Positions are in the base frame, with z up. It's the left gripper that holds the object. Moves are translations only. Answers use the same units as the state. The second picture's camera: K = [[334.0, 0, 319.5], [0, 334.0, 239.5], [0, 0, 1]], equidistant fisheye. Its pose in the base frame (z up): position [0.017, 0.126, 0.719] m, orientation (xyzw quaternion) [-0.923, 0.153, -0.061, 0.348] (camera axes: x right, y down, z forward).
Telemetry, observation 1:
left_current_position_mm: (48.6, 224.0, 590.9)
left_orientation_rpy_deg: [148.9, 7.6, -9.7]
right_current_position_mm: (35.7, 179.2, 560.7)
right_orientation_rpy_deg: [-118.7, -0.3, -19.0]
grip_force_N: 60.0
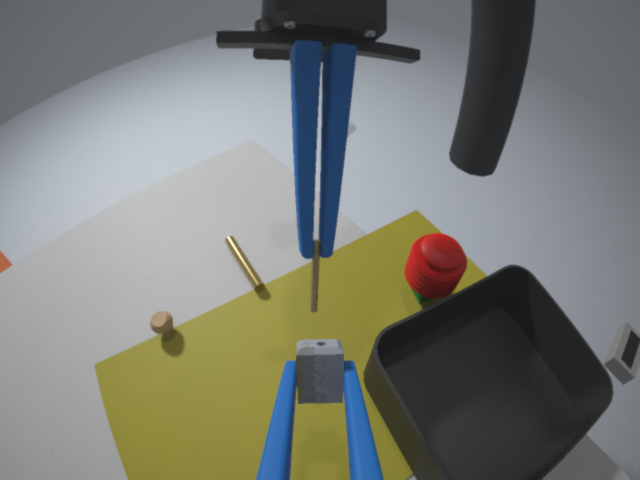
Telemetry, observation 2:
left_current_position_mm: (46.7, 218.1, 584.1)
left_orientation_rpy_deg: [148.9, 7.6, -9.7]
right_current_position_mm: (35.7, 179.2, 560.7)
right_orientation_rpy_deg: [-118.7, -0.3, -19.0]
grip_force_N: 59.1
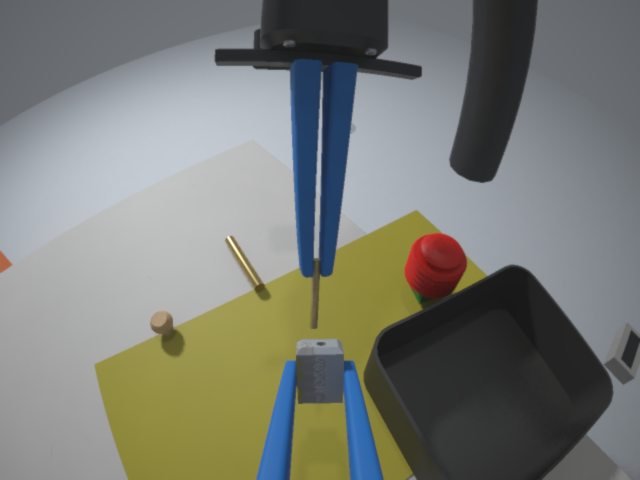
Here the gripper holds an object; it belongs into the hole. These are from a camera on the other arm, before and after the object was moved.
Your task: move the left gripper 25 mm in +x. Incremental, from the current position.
(25.0, 0.0, 0.0)
